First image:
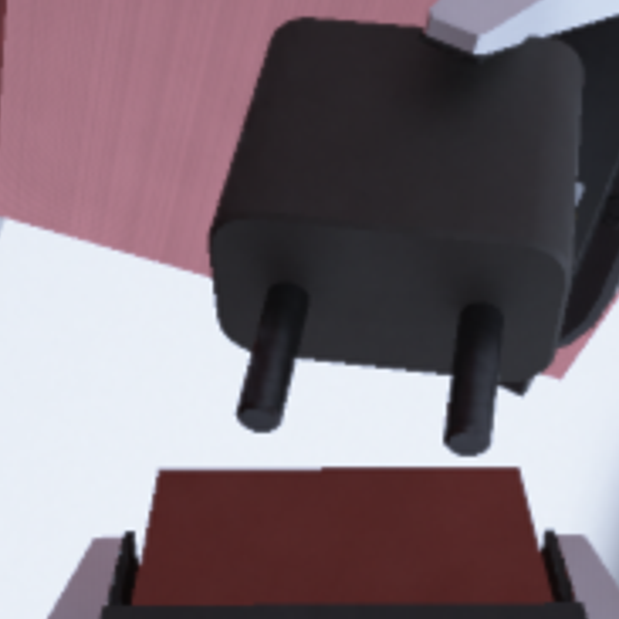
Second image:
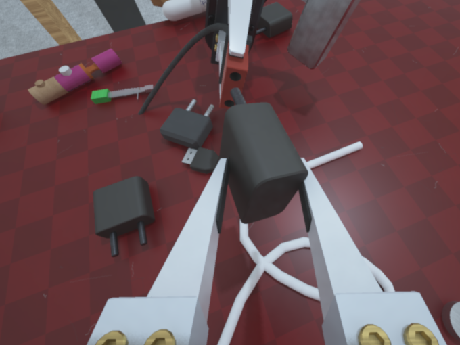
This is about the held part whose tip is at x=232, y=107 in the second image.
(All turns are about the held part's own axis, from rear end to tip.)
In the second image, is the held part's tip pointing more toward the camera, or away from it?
away
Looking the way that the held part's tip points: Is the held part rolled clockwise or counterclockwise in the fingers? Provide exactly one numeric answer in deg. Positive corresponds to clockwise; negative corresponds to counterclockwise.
13
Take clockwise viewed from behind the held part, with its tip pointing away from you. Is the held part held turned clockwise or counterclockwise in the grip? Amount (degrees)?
clockwise, 13°
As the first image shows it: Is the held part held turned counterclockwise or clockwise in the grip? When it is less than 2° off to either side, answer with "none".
counterclockwise
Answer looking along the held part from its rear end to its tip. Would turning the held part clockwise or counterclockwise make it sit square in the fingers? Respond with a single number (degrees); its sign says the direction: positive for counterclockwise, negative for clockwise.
13
